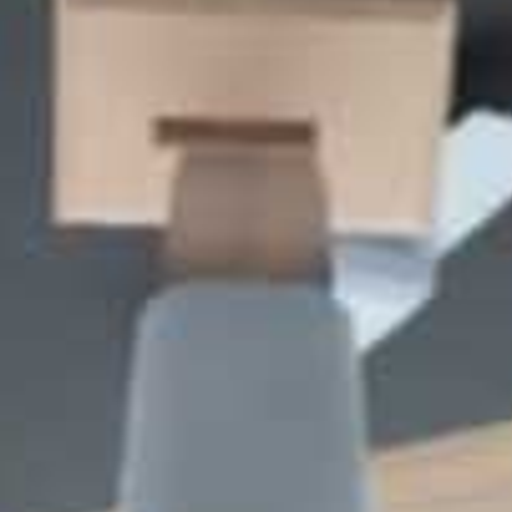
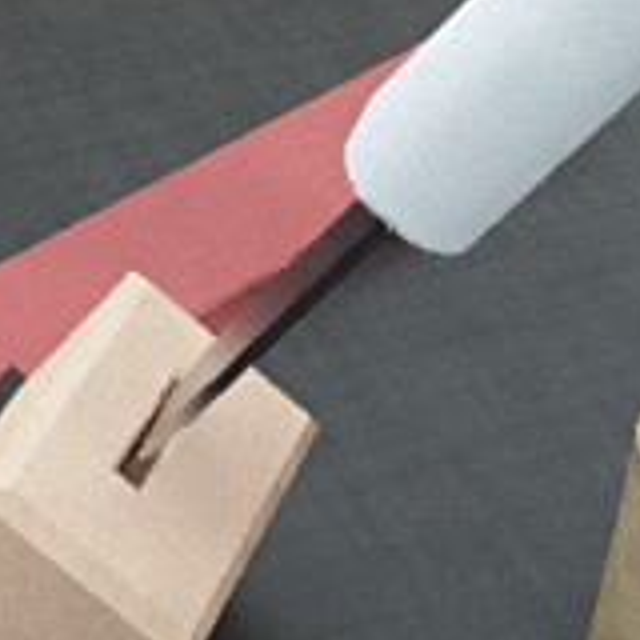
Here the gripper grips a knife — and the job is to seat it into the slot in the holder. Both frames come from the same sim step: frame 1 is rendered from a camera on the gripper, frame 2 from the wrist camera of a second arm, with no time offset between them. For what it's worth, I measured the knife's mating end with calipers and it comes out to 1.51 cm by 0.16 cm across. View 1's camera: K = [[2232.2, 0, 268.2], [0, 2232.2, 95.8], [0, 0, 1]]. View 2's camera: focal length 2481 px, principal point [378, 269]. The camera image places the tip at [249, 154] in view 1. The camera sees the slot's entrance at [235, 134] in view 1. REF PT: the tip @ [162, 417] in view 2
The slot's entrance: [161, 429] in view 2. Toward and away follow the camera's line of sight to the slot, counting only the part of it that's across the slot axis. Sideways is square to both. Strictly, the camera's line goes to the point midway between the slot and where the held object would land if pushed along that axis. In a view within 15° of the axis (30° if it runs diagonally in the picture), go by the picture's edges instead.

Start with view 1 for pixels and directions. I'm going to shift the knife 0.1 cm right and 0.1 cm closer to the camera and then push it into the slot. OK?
Not yet. That move goes the wrong way. Shift the knife 0.1 cm left and 0.1 cm closer to the camera. Then slide it straight in.
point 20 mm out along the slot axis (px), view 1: [233, 220]
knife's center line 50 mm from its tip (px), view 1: [246, 408]
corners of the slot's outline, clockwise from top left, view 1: [153, 118], [317, 124], [316, 150], [153, 144]
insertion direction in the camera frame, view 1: [0.00, -0.38, 0.92]
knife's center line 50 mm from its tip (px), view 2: [478, 114]
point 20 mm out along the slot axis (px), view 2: [276, 318]
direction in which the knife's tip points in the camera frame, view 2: [-0.59, 0.56, 0.58]
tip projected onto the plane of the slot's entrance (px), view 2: [148, 431]
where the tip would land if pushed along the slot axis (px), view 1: [249, 143]

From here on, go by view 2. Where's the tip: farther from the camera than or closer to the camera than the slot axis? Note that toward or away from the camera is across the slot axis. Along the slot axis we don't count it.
closer
